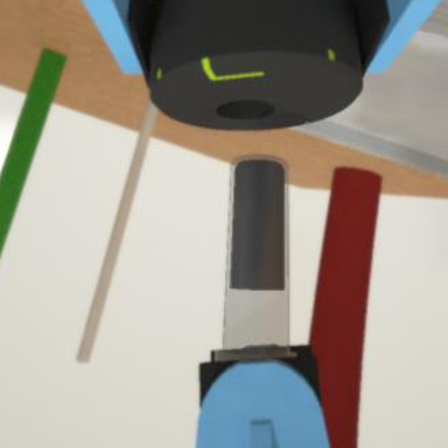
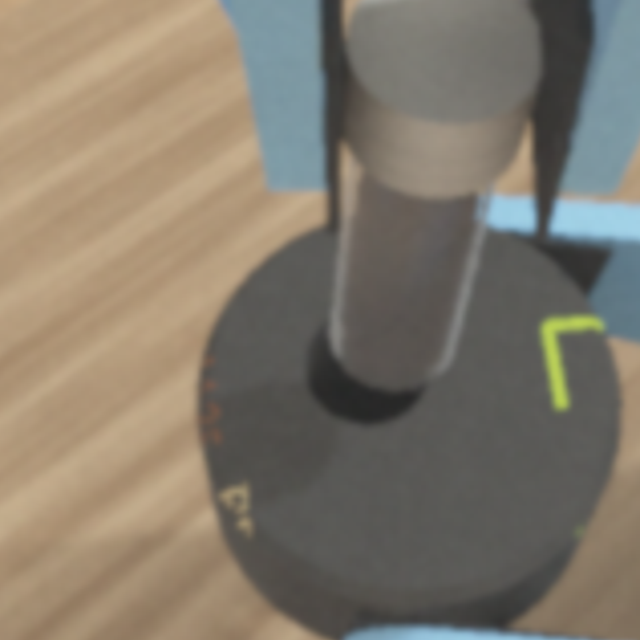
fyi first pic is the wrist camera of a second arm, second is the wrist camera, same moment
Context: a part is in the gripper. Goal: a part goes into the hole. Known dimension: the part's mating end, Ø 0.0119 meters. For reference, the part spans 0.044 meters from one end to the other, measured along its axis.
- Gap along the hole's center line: 12 mm
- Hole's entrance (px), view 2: (367, 365)
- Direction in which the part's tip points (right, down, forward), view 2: [-0.09, 0.53, 0.84]
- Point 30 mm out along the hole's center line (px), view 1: (252, 255)
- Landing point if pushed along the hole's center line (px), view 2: (388, 388)
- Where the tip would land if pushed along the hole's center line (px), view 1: (256, 106)
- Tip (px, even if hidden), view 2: (392, 339)
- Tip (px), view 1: (259, 161)
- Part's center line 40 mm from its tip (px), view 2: (439, 74)
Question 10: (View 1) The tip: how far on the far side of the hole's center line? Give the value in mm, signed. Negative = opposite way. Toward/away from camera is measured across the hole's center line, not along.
-2
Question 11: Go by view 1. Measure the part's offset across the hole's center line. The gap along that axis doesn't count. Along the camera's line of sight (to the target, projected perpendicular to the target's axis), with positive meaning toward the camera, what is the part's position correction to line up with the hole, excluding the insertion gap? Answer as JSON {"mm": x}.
{"mm": -2}
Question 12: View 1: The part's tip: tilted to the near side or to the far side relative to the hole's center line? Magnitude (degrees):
Far side, 3°
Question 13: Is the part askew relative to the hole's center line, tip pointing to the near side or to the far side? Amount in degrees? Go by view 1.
Far side, 3°
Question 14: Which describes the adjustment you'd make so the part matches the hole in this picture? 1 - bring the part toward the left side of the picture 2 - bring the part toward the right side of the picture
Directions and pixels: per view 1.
1
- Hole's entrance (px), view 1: (245, 110)
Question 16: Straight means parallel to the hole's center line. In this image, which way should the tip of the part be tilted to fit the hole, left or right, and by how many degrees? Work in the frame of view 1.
Left, 4 degrees
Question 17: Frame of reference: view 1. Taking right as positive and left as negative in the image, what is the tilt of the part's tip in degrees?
4°
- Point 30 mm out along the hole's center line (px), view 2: (374, 222)
